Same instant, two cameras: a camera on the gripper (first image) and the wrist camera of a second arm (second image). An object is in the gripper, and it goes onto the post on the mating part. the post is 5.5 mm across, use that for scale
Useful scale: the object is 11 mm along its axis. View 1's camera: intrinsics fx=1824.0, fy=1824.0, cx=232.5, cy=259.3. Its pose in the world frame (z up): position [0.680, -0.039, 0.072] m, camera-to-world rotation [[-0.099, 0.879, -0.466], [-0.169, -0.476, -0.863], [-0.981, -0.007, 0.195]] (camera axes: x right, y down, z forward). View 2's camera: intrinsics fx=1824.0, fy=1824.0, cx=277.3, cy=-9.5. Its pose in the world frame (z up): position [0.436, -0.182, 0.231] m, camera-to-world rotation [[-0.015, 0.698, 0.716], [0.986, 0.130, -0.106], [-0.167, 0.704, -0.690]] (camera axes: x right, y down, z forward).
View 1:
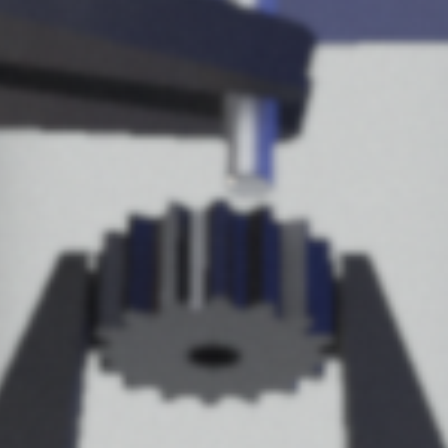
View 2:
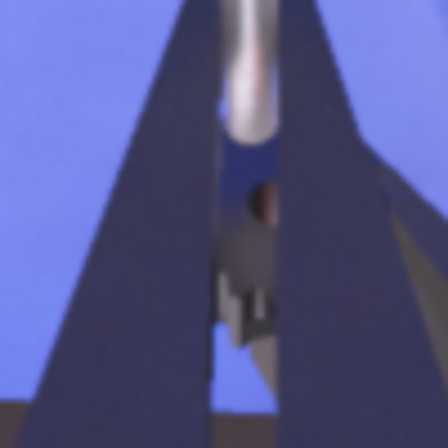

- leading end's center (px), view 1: (215, 258)
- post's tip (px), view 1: (250, 189)
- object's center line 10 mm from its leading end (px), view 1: (213, 345)
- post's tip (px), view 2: (251, 123)
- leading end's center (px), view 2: (273, 202)
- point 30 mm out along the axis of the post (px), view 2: (254, 269)
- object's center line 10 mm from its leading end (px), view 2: (273, 250)
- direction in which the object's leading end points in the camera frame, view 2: [0.00, -0.63, -0.78]
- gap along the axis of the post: 9.7 mm
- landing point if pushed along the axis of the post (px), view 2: (273, 151)
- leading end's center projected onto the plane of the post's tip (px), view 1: (216, 177)
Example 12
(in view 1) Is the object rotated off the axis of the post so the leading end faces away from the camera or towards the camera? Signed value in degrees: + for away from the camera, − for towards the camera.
0
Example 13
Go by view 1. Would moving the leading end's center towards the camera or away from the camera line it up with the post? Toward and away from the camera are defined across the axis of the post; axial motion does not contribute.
away
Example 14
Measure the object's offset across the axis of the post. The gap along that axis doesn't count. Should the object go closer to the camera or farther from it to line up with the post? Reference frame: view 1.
Farther
